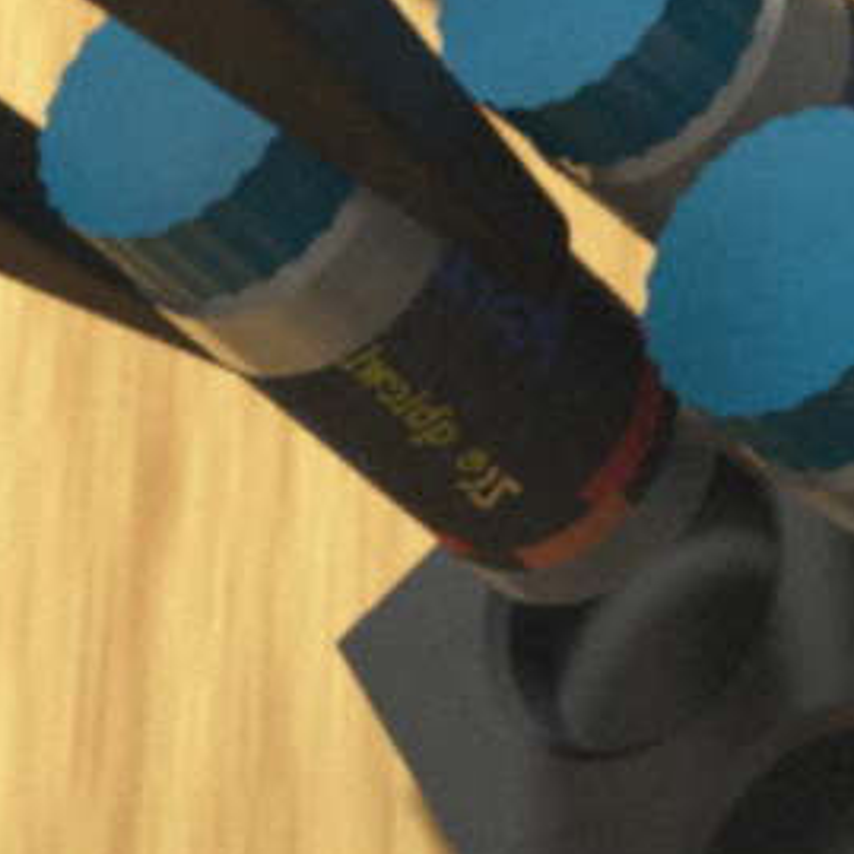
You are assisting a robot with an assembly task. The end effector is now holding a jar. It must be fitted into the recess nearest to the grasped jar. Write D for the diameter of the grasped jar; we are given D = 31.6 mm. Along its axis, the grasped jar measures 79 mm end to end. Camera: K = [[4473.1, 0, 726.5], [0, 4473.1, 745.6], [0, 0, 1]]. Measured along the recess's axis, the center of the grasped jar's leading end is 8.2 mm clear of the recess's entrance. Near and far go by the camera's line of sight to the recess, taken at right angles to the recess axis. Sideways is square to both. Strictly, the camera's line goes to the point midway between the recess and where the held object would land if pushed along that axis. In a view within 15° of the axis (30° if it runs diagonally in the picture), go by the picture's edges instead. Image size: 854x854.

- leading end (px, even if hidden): (596, 479)
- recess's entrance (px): (630, 588)
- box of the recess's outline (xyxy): [497, 436, 767, 743]
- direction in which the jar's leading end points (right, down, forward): [0.48, 0.40, 0.78]
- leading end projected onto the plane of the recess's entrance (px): (640, 509)
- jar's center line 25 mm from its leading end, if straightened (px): (453, 382)
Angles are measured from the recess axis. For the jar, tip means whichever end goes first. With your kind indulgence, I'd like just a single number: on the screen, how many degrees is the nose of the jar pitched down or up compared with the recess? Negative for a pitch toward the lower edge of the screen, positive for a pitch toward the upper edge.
-5°
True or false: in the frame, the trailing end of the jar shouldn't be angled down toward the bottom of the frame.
False
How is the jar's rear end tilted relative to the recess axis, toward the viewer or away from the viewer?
toward
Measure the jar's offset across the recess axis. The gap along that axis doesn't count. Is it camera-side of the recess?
No.
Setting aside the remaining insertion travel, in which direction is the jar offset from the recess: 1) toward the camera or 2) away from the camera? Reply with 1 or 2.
2
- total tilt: 6°
